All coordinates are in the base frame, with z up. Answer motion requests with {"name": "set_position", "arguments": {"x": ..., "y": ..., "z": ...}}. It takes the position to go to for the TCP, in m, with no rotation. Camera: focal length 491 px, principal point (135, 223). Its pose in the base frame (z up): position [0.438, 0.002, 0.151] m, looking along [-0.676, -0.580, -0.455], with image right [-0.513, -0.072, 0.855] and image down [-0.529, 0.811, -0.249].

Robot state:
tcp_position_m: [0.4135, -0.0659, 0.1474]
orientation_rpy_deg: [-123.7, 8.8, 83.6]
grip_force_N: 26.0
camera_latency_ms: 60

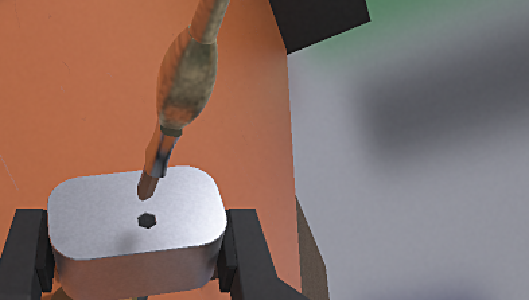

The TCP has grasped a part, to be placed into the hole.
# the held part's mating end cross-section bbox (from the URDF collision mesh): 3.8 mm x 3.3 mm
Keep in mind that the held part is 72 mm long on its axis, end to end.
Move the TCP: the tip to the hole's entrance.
{"name": "set_position", "arguments": {"x": 0.4072, "y": -0.0651, "z": 0.1449}}
